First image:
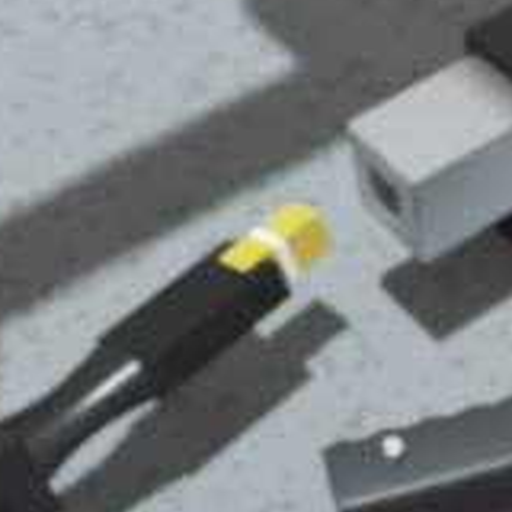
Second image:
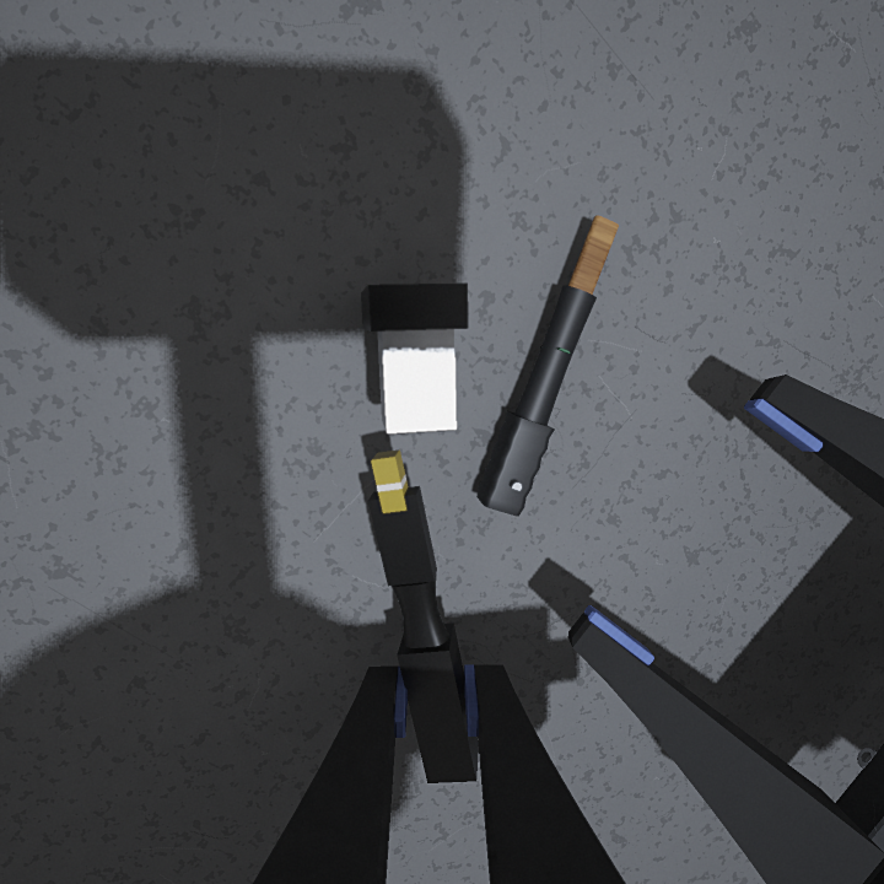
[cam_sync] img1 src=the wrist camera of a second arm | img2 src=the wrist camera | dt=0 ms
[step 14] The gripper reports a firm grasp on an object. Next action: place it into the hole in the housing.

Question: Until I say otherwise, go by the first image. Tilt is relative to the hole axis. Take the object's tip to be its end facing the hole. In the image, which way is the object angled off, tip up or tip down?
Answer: Tip up
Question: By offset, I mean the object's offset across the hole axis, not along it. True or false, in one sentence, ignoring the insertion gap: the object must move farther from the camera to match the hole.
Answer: False, it must not move farther from the camera.
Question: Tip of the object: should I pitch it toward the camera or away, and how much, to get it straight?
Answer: Toward, 6°
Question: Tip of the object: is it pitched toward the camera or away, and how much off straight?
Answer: Away, 6°
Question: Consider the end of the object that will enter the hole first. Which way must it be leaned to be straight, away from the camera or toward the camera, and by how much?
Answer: Toward the camera, 6°
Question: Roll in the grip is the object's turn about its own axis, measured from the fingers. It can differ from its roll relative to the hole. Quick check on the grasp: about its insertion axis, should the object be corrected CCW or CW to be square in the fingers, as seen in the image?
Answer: CW
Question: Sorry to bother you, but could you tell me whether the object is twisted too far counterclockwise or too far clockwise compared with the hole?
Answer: Counterclockwise
